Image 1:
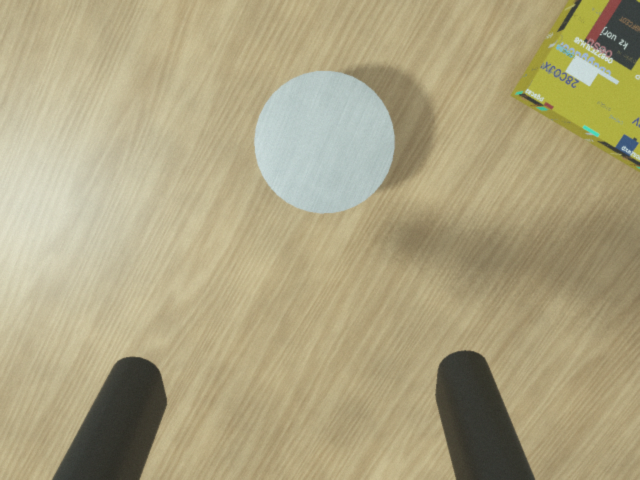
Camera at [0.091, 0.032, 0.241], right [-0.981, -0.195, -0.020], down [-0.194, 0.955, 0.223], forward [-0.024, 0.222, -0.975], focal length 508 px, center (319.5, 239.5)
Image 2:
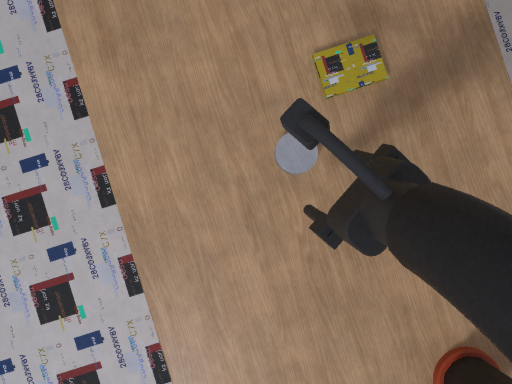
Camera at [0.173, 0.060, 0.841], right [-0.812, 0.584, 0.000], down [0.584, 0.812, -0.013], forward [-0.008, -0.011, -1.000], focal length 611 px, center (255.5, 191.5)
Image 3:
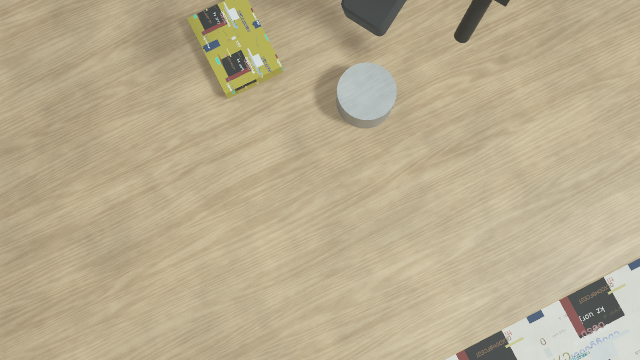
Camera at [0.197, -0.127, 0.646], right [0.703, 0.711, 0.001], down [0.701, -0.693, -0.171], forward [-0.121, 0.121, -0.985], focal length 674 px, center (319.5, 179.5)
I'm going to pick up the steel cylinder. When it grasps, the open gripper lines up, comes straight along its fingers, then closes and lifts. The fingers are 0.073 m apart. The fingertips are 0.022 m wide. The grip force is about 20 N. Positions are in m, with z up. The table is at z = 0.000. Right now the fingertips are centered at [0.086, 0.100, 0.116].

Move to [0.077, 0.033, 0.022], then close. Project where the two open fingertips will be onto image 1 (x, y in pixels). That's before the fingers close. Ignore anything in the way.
[276, 136] and [449, 131]

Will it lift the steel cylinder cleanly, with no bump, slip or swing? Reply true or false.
false

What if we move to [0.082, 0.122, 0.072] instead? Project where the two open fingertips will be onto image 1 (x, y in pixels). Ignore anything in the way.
[206, 380] and [406, 377]

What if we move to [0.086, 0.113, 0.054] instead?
[210, 335] and [395, 331]
